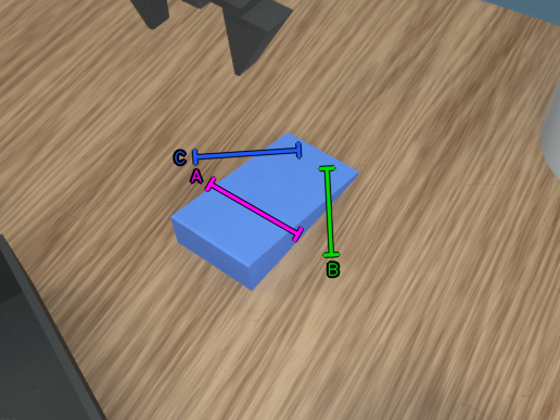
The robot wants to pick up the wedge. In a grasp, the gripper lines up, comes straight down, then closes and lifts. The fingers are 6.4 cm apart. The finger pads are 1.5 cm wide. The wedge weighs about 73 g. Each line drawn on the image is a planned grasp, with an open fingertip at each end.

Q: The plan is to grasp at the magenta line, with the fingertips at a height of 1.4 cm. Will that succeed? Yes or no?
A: Yes
